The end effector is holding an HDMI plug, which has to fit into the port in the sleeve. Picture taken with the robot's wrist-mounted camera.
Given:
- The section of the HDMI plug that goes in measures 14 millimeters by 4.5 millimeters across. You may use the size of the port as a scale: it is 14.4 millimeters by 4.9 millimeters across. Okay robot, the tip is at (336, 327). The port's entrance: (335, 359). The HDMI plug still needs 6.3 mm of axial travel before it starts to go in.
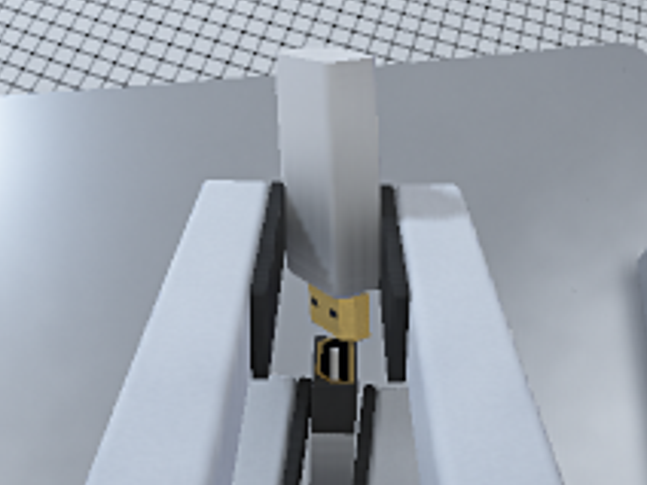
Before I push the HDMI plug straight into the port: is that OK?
Not yet. Swing the HDMI plug's back end 5° right and 4° to the near side, pivoting on its tip. Roll it 31° clockwise, as seen from its back end. Then guide it straight in.
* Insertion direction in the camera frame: [-0.04, 0.99, 0.15]
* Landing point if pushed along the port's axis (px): (335, 359)
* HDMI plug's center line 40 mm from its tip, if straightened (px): (346, 101)
